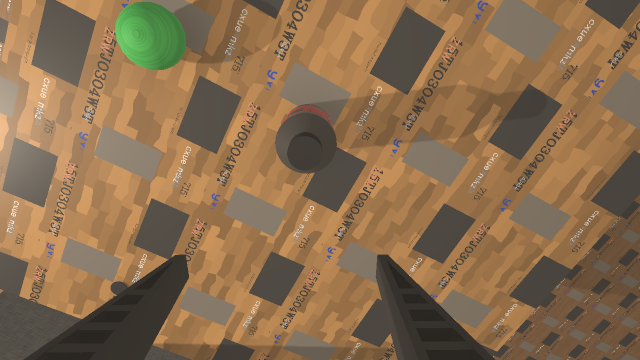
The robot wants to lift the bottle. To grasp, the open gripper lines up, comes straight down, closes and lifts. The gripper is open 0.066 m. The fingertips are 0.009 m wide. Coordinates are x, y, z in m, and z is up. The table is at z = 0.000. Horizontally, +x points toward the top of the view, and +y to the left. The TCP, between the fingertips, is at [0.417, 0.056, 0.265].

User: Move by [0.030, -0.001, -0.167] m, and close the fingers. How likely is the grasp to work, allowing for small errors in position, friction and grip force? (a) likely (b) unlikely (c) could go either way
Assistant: b

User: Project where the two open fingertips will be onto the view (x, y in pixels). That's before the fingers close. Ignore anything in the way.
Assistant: [262, 115] and [343, 116]
